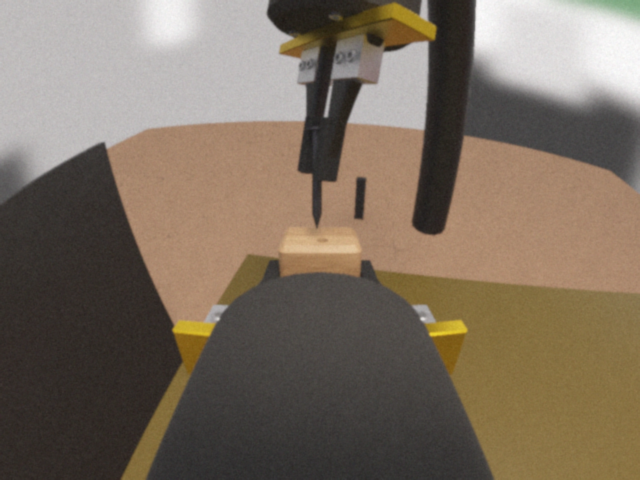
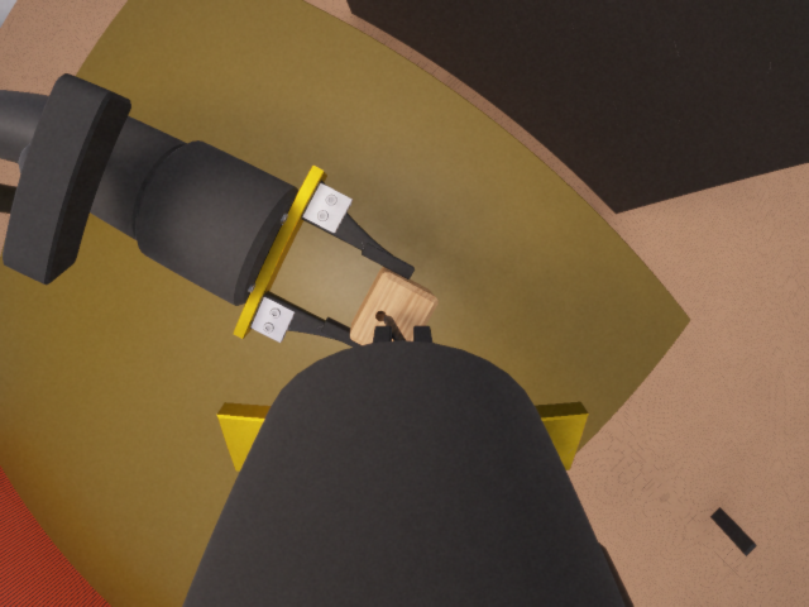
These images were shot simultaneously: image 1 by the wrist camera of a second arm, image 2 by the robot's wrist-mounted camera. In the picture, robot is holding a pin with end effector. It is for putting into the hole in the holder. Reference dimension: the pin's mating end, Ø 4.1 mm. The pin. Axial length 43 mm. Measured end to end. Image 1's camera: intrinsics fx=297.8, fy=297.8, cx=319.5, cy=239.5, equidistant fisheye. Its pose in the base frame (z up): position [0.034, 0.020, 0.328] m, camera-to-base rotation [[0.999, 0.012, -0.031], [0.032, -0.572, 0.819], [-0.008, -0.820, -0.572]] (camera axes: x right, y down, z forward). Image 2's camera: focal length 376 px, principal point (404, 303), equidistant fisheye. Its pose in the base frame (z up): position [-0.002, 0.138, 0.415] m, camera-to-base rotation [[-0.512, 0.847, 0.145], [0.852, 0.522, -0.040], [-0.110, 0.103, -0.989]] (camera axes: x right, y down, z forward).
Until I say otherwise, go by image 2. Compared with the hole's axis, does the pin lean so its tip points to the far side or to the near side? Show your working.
Tip at (385, 315)
20 mm back along its center line: (395, 332)
If it were straight, that would be at (388, 329)
The difference has a component of 4.4 px to the far side
At about 2.55 px/mm, that's 4.4 / 2.55 = 1.7 mm
Its rear end leans asin(1.7 / 20) = 5° that way, so its tip points to the near side
Answer: Near side

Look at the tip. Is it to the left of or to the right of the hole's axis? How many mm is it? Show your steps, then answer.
Tip at (385, 315), hole at (380, 316)
Gap along the axis ≈ 5.1 mm
Pushed straight in, it lands at (385, 312)
Its miss has a component of 4.6 px right
Scale that way ≈ 2.29 px/mm
Offset = 4.6 / 2.29 = 2.0 mm
Answer: Right, 2.0 mm

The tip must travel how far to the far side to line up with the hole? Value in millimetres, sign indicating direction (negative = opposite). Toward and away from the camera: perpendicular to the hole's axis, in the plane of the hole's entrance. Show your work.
Image 2: tip at (385, 315), hole at (380, 316)
Image 1: tip at (317, 228), hole at (322, 240)
Let g be the gap along the axis, d the offset away from image 2's camera, and s the offset to the right in image 2
s ≈ 2.0 mm
In image 2 it looks 0.1 mm out along the axis: 0.27 g + 0.96 d - 0.02 s = 0.1
In image 1 it looks 5.0 mm out along the axis: 0.94 g + 0.22 d + 0.27 s = 5.0
Solving: g = 5.0 mm, d = -1.3 mm
Answer: +1.3

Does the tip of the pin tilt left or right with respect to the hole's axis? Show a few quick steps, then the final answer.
Tip at (385, 315)
20 mm back along its center line: (395, 332)
If it were straight, that would be at (388, 329)
The difference has a component of 5.9 px right
At about 2.68 px/mm, that's 5.9 / 2.68 = 2.2 mm
Its rear end leans asin(2.2 / 20) = 6° that way, so its tip points left
Answer: Left
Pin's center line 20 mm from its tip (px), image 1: (316, 181)
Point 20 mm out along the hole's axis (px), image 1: (322, 194)
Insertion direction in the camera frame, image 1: [0.00, 0.94, 0.35]
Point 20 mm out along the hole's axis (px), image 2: (383, 329)
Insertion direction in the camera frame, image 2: [-0.10, -0.23, 0.97]
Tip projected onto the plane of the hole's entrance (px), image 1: (317, 239)
